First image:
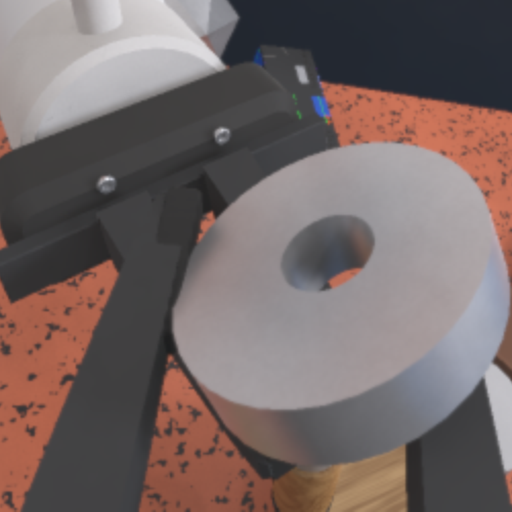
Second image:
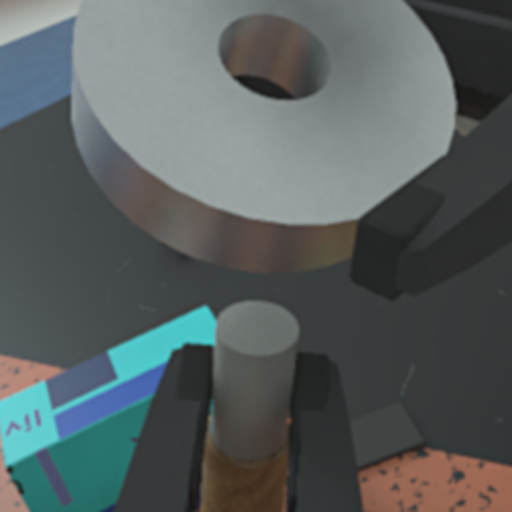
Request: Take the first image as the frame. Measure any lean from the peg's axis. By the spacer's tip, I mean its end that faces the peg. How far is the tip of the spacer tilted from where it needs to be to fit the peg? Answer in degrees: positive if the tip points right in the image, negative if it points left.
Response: +26°

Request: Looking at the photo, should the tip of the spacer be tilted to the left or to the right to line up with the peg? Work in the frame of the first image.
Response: To the left.

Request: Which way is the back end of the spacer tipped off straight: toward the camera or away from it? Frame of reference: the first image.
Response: The back end is tipped away from the camera.

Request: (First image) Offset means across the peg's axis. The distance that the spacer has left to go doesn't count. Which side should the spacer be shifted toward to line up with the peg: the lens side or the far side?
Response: the lens side

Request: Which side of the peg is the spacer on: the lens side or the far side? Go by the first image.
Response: the far side

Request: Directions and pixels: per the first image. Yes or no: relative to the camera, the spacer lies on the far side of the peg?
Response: Yes

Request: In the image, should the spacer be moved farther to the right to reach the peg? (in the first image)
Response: No

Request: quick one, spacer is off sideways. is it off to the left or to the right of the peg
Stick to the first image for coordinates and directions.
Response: to the right
